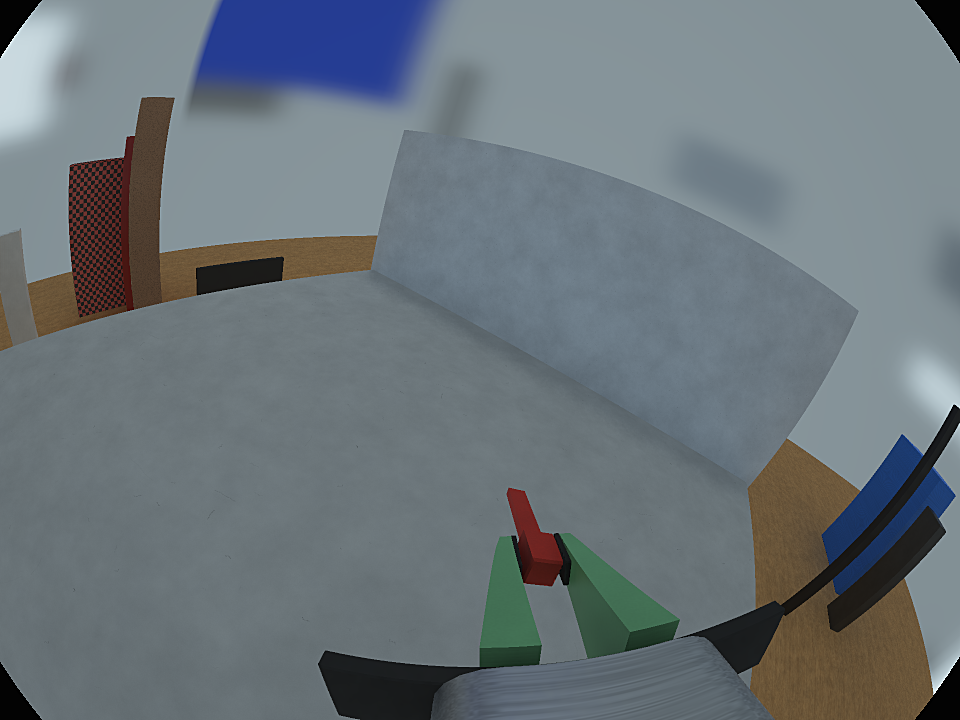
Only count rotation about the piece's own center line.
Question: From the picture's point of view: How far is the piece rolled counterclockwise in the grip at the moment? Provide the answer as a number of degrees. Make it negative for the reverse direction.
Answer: -17
